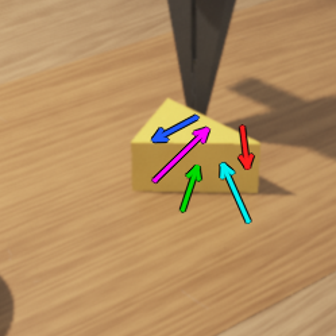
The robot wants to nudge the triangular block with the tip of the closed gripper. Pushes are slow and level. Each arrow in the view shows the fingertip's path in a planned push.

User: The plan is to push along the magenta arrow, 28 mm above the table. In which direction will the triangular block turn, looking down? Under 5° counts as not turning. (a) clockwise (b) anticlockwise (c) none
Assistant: b
